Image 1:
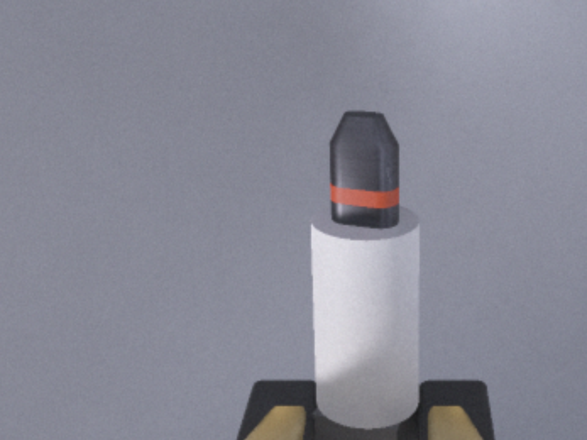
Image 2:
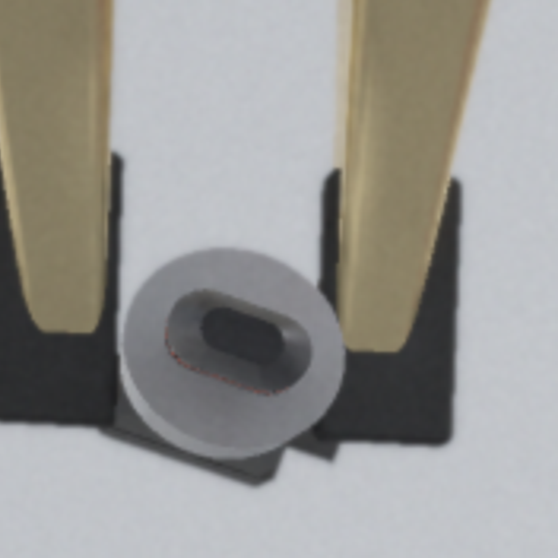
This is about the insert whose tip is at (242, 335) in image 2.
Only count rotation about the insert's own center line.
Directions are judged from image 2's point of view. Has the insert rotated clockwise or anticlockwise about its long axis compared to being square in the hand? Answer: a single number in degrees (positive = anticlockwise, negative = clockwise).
-17
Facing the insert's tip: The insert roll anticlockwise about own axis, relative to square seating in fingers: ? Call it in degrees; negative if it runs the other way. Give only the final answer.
-17
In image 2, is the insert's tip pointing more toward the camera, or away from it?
toward
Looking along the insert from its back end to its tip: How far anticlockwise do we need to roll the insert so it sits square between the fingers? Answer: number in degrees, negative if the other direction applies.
-17
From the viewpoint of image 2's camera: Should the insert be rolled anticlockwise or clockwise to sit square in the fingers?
anticlockwise
